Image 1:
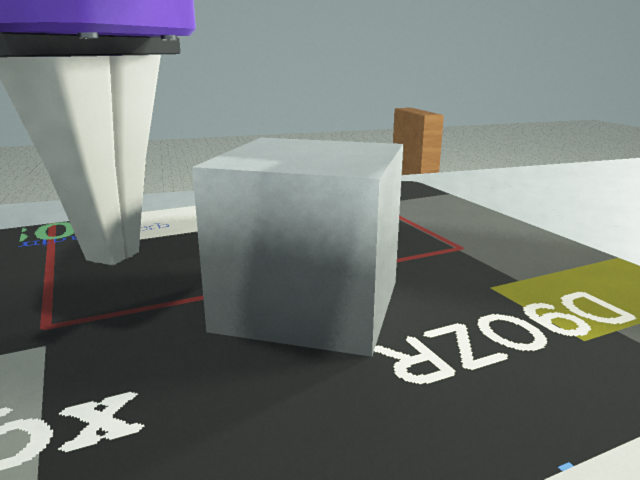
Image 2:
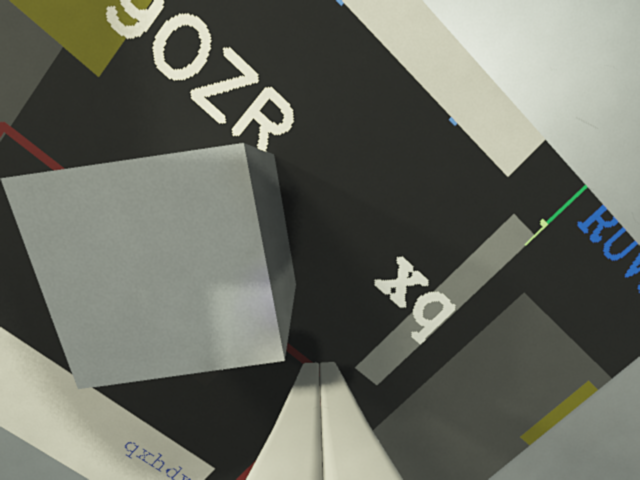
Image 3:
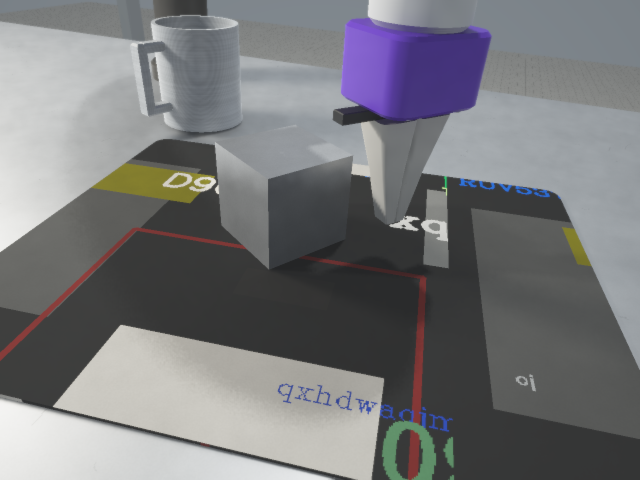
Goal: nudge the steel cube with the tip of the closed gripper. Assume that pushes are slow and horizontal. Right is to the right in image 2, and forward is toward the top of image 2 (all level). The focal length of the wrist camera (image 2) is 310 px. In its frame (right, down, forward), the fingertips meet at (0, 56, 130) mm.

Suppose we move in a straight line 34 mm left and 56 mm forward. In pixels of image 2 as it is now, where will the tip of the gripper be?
(229, 243)

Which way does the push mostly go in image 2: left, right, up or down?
up

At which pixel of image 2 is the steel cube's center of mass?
(195, 248)

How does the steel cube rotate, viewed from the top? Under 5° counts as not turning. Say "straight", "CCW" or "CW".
CCW

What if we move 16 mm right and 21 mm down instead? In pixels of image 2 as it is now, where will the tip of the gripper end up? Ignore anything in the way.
(352, 346)

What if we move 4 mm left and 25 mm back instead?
(309, 424)

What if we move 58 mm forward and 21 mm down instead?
(318, 229)

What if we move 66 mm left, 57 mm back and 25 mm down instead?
(195, 439)

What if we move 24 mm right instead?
(376, 373)
